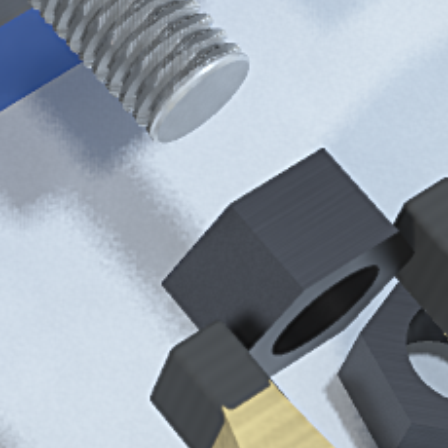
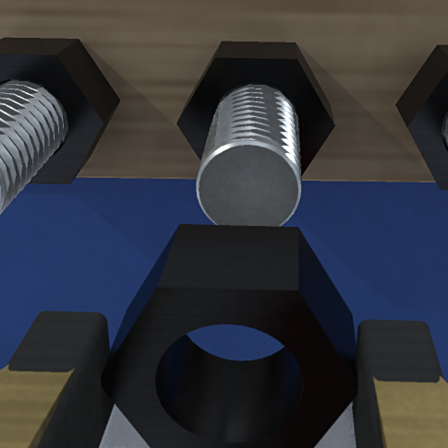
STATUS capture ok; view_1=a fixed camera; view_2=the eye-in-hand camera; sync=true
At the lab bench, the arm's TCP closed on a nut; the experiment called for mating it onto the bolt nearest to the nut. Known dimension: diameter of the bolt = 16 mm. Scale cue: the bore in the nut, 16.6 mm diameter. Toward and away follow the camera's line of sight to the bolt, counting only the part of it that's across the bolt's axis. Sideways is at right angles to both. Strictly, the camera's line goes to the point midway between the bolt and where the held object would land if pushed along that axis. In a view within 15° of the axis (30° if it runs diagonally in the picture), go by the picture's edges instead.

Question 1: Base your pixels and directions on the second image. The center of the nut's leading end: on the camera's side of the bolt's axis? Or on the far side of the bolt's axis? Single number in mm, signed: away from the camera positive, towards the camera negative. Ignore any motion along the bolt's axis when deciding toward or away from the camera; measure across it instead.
11

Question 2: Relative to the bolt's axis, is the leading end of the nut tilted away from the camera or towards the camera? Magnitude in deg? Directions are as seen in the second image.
0 degrees
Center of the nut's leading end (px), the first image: [252, 226]
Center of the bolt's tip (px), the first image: [203, 101]
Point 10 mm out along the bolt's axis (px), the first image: [258, 161]
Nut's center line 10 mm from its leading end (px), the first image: [305, 288]
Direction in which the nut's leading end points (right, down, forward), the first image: [-0.55, -0.69, 0.47]
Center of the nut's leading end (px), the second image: [239, 309]
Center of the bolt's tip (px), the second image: [248, 190]
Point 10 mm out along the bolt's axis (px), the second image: [244, 224]
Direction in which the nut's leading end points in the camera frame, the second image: [0.02, -0.34, 0.94]
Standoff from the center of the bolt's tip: 13 mm
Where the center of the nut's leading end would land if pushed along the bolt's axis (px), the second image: [245, 256]
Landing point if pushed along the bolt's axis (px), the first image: [182, 149]

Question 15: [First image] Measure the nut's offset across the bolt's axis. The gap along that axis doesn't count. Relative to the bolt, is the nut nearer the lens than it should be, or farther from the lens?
Farther

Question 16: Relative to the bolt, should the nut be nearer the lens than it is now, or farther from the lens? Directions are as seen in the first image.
Nearer
